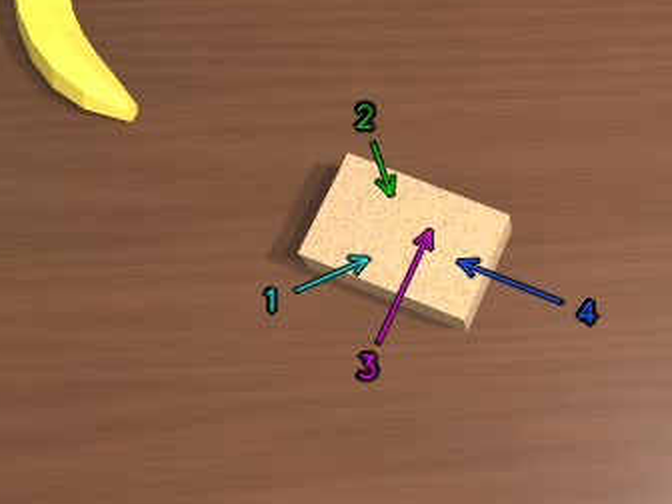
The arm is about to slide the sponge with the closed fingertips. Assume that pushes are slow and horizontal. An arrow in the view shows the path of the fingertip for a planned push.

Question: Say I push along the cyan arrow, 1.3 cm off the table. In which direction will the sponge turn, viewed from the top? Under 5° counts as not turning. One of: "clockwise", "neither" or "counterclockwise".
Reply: clockwise
